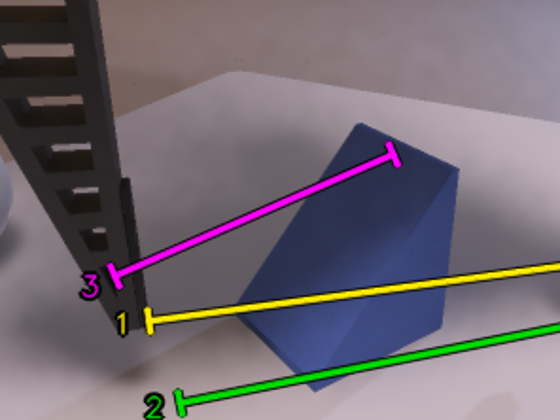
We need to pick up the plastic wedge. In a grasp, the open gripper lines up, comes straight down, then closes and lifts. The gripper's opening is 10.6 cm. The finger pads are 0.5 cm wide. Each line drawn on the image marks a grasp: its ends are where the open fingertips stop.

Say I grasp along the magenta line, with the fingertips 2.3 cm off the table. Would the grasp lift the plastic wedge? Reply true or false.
false
